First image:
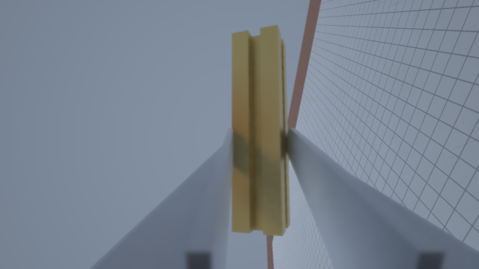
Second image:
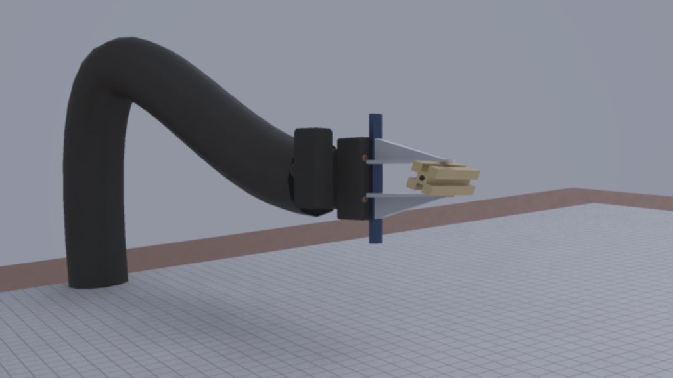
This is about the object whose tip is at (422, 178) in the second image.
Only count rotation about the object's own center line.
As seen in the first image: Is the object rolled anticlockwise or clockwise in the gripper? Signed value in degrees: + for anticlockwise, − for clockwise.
19
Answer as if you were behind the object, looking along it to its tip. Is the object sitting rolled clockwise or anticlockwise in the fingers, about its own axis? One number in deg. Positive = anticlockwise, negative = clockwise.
19
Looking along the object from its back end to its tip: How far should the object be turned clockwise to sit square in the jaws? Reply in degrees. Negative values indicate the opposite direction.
19
